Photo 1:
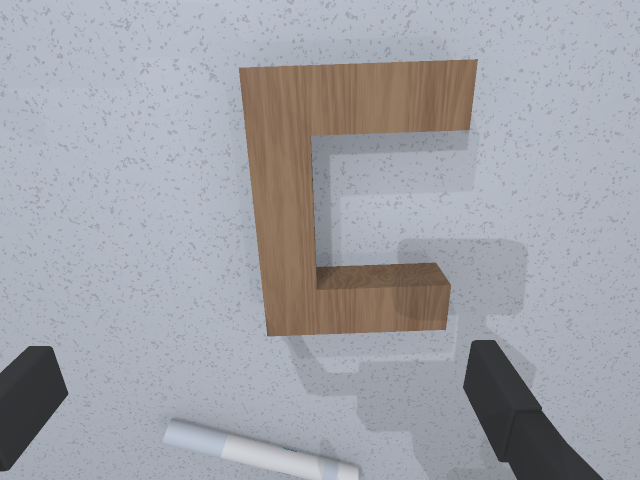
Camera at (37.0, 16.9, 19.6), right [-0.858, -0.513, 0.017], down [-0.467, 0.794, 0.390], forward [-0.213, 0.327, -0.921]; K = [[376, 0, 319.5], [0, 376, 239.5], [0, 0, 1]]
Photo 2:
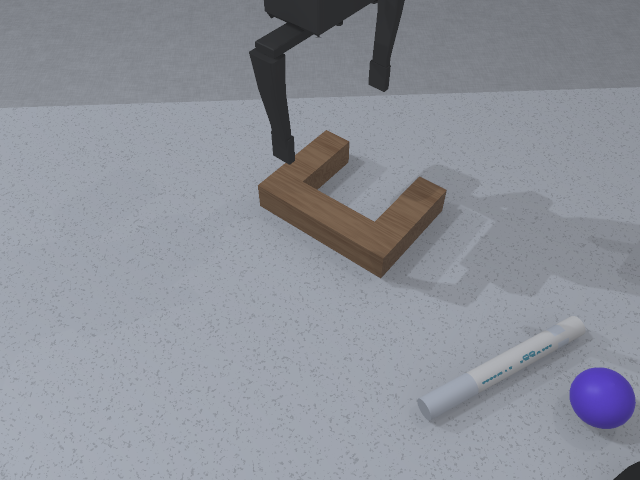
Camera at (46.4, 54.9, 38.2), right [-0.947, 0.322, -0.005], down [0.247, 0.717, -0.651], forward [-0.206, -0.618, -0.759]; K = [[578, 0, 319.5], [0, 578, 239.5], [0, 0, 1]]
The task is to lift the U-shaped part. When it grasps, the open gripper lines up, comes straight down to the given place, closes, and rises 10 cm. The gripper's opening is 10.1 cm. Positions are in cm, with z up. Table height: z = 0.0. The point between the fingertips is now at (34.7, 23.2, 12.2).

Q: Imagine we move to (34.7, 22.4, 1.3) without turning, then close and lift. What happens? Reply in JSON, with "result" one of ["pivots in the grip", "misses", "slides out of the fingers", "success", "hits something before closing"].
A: {"result": "success"}

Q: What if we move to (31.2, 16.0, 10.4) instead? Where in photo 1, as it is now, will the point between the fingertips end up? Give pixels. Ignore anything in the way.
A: (531, 175)

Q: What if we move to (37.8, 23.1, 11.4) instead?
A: (162, 291)
